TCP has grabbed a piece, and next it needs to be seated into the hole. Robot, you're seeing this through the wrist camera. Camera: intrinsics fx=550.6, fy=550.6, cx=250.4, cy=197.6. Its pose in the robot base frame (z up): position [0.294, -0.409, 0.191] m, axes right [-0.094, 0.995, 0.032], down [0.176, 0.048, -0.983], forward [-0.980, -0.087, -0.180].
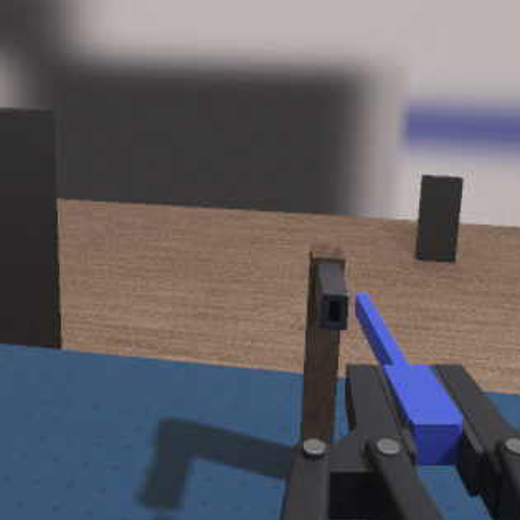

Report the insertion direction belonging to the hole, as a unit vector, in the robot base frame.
[-1.00, -0.03, 0.00]
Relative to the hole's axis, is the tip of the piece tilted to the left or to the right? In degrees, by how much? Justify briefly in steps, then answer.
Tip at (360, 303)
50 mm back along its center line: (393, 365)
If it were straight, that would be at (382, 366)
The difference has a component of 11.2 px to the right
At about 3.5 px/mm, that's 11.2 / 3.5 = 3.2 mm
Its tail end leans asin(3.2 / 50) = 4° that way, so its tip points to the left
So: left, 4°
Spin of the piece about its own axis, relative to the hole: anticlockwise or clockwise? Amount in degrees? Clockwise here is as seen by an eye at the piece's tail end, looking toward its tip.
anticlockwise, 2°
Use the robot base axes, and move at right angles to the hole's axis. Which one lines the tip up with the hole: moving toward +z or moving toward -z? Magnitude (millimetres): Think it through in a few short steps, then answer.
Move to the right ≈ -10.4 mm, along [-0.02, 0.95, 0.31]
Move further from the camera ≈ 3.3 mm, along [-0.01, 0.31, -0.95]
z: -10.4 × 0.31 + 3.3 × -0.95 = -6.4 mm
So: -z, 6.4 mm
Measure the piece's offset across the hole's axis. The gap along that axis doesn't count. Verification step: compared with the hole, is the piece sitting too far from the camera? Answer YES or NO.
NO
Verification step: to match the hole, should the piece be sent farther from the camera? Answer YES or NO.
YES
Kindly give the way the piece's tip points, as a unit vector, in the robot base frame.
[-1.00, -0.09, -0.01]
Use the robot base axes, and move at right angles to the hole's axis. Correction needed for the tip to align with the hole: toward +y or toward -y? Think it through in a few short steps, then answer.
Move to the right ≈ -10.4 mm, along [-0.02, 0.95, 0.31]
Move further from the camera ≈ 3.3 mm, along [-0.01, 0.31, -0.95]
y: -10.4 × 0.95 + 3.3 × 0.31 = -8.9 mm
So: -y
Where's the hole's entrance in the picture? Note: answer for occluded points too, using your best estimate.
(334, 312)
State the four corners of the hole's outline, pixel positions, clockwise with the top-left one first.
(329, 301), (340, 301), (339, 322), (328, 322)
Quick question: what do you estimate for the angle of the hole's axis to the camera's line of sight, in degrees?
22°
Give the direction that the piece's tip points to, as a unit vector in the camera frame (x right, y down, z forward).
[0.00, -0.17, 0.99]
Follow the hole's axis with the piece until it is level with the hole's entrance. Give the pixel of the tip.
(358, 297)
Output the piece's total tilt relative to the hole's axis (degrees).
4°
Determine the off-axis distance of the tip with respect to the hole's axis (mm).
10.9 mm
